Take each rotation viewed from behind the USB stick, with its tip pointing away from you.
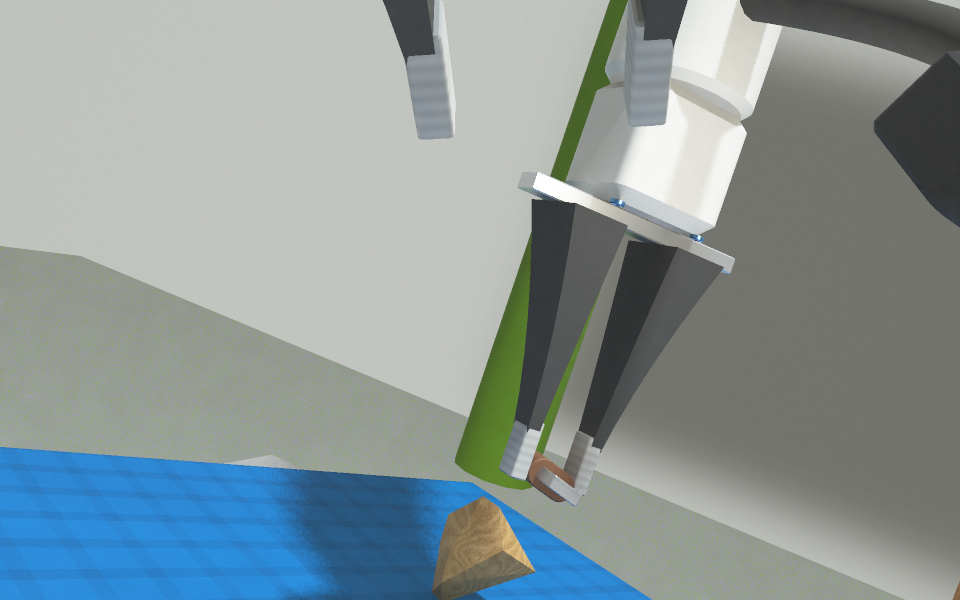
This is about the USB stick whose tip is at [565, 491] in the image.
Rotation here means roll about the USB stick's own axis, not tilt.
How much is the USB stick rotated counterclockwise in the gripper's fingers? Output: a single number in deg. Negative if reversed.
+18

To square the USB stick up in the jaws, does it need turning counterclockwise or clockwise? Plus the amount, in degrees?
clockwise, 18°
